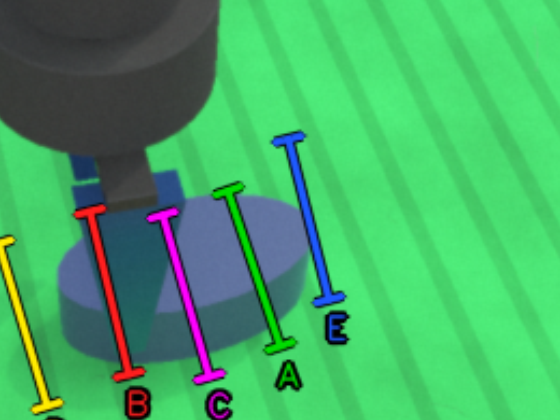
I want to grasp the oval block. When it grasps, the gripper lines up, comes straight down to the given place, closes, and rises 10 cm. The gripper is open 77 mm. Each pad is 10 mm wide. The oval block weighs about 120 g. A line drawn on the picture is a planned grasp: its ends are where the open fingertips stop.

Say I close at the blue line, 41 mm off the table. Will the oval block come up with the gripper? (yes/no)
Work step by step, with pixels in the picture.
Open fingertips: [288, 139] and [328, 299]
Way in: clear.
Between the pads: nothing. They close 7 mm short of it.
Answer: no
